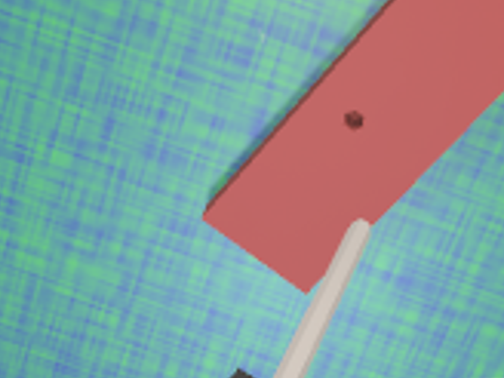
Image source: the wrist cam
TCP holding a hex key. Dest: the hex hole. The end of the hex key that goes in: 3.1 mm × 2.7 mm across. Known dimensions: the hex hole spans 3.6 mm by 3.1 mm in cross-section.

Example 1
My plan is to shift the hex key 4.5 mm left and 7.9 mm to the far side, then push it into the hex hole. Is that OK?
Not yet. Tilt the hex key's rear end 8° right and 4° to the far side, pivoting on its tip. Turn it 11° clockwise, as seen from its rear end. Then make that move, and push it straight in.
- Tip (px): [361, 228]
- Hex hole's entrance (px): [354, 120]
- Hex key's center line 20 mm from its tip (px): [327, 298]
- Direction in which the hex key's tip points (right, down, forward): [0.23, -0.30, 0.93]
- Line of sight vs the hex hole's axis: 27°
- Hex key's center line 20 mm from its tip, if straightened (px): [345, 313]
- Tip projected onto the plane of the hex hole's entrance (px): [387, 85]
